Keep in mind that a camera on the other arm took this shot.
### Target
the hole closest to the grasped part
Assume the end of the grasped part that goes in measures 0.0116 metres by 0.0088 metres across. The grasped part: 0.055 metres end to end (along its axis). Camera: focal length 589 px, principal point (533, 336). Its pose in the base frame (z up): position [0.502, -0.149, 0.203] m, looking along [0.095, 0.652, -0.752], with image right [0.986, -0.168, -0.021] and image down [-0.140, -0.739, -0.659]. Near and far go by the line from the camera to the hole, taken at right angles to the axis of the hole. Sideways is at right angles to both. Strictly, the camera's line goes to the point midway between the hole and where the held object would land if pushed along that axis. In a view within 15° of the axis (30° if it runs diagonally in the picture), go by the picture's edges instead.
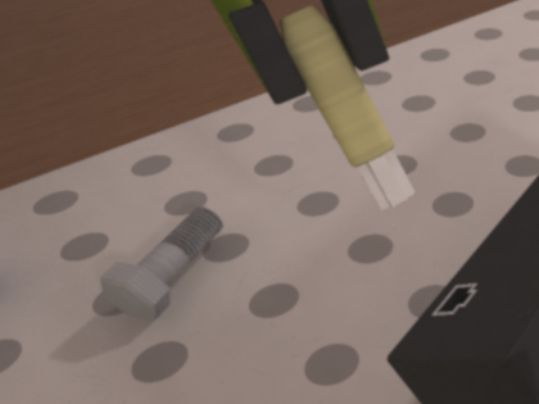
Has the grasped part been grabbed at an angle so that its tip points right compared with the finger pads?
yes
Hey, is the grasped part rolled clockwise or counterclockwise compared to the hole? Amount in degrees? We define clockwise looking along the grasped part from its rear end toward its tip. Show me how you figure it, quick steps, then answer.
Across its tip, its midline runs from (380, 209) to (413, 192)
Matched to the hole, that would run from (385, 209) to (408, 191)
So it's rolled about 36° clockwise
So: clockwise, 36 degrees
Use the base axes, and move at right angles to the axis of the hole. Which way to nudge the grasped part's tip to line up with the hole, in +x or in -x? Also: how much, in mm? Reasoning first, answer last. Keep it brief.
Move right ≈ -1.9 mm, along [0.91, 0.31, 0.29]
Move away from the camera ≈ -22.2 mm, along [-0.20, 0.91, -0.36]
x: -1.9 × 0.91 + -22.2 × -0.2 = 2.7 mm
So: +x, 2.7 mm
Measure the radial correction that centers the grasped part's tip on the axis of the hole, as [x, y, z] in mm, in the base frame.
[2.7, -20.8, 7.5]
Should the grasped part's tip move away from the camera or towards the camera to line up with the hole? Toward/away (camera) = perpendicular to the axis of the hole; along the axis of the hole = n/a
towards
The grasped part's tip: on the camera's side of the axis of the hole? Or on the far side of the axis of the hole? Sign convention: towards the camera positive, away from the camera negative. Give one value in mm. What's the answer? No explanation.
-22.2
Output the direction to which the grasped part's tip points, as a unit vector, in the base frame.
[0.30, -0.29, -0.91]
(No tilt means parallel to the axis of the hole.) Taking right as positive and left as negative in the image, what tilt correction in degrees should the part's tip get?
5°
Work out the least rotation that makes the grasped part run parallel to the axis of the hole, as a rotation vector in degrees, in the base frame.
[1, -4, 2]
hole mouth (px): (454, 299)
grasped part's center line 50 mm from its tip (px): (307, 34)
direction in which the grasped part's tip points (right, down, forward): [0.36, 0.77, 0.52]
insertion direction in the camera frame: [0.43, 0.73, 0.53]
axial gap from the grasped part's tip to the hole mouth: 28.8 mm
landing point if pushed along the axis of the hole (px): (444, 273)
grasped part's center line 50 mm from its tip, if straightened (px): (293, 41)
